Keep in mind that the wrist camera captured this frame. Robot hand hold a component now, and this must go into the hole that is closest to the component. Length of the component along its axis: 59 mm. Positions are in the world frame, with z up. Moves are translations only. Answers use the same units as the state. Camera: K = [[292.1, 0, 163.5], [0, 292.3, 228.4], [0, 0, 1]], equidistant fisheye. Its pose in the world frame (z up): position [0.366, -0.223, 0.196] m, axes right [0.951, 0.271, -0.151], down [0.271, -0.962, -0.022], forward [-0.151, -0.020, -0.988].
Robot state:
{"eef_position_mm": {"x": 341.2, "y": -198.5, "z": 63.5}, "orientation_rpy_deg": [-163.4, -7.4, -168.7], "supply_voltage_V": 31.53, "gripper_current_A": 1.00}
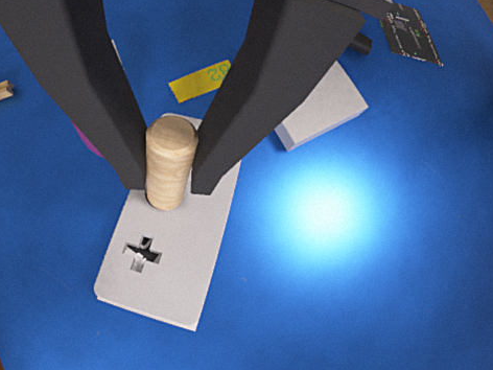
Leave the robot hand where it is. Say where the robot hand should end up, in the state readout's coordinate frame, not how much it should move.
{"x": 341.2, "y": -198.5, "z": 63.5}

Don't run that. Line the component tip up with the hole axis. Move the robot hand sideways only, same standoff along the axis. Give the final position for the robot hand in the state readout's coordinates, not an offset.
{"x": 339.6, "y": -197.0, "z": 63.0}
